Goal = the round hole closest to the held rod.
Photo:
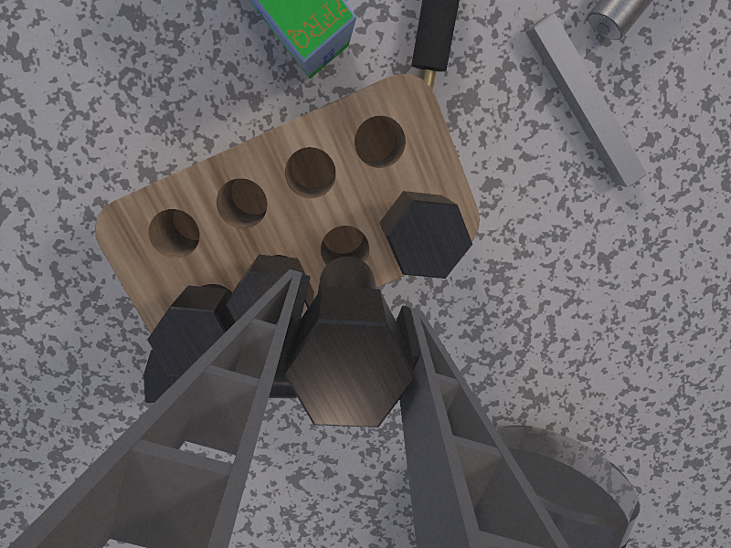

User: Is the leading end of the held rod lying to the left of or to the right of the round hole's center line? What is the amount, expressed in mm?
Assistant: Left, 0.2 mm
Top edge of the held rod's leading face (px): (347, 259)
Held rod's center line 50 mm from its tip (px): (349, 359)
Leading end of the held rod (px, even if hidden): (347, 282)
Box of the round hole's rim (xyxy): [320, 225, 369, 273]
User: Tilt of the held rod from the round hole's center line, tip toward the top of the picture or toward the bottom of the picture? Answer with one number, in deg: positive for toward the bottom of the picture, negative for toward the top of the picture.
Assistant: +0.1
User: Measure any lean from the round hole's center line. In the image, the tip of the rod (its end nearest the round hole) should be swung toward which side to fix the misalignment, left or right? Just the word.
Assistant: left
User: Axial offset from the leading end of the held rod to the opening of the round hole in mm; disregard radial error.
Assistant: Can't tell exactly from nearly end-on: roughly 14 to 32 mm. A side view would help.
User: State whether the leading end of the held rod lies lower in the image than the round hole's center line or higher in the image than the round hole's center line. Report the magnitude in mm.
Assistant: Lower, 3.6 mm
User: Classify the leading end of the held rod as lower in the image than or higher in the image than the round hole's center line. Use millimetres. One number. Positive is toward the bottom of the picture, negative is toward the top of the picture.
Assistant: +3.6
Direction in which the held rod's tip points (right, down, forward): [-0.03, -0.26, 0.97]
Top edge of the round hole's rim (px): (344, 225)
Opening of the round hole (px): (345, 249)
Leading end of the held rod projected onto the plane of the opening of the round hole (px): (344, 260)
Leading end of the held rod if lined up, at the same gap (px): (347, 269)
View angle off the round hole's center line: 13.2°
